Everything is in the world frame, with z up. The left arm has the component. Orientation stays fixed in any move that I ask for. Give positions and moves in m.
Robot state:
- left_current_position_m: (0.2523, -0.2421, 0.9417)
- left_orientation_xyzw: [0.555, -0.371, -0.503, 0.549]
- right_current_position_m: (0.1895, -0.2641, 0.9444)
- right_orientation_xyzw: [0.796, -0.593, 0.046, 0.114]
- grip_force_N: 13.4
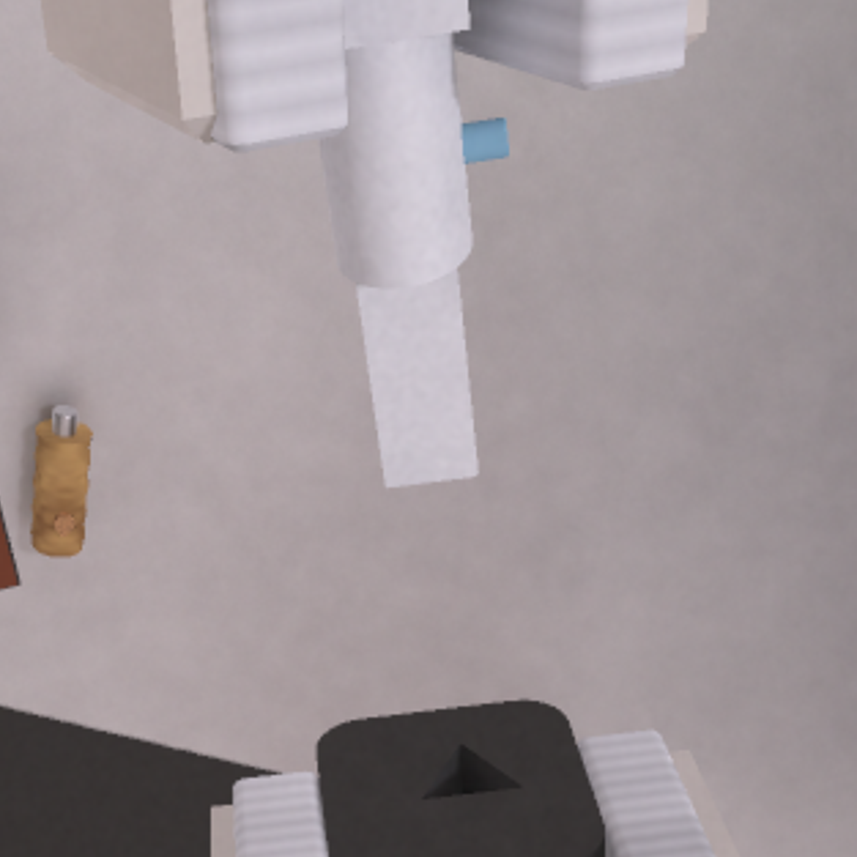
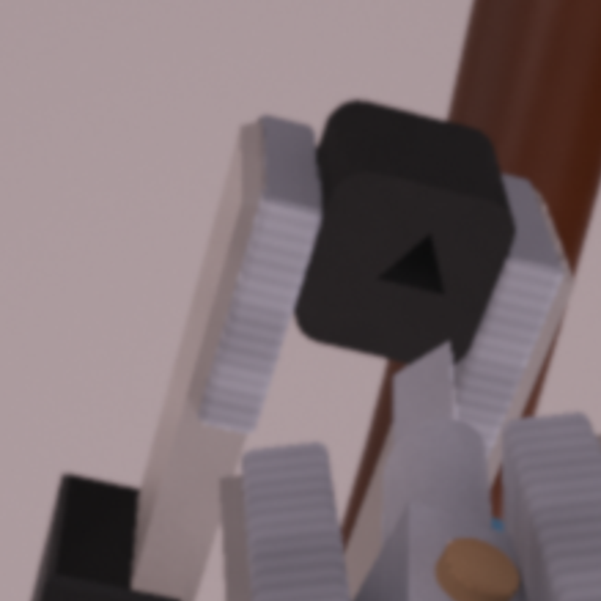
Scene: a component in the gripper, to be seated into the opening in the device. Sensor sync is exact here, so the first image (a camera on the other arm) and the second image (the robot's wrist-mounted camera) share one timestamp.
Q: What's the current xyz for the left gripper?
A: (0.2523, -0.2421, 0.9417)
